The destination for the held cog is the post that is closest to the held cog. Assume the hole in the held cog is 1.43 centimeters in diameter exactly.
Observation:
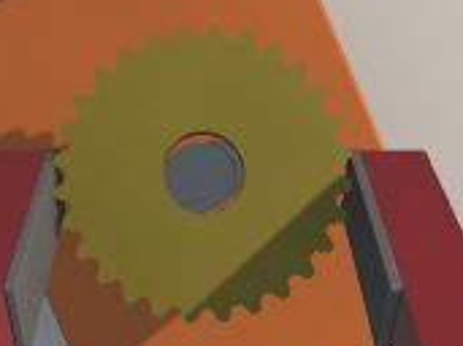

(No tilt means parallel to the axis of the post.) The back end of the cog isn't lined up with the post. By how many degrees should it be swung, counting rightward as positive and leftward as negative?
-7°
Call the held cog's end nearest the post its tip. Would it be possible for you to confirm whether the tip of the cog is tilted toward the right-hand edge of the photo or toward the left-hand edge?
It is tilted toward the left-hand edge.
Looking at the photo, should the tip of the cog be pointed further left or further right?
It should be pointed further right.
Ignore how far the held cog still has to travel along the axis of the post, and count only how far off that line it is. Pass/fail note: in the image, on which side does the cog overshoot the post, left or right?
Right
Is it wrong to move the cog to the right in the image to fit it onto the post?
Yes
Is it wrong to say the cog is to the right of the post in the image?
No
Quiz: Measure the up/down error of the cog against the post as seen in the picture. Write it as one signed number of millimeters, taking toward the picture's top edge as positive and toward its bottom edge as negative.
+1 mm
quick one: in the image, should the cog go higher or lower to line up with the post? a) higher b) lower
b
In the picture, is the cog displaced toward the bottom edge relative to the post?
No
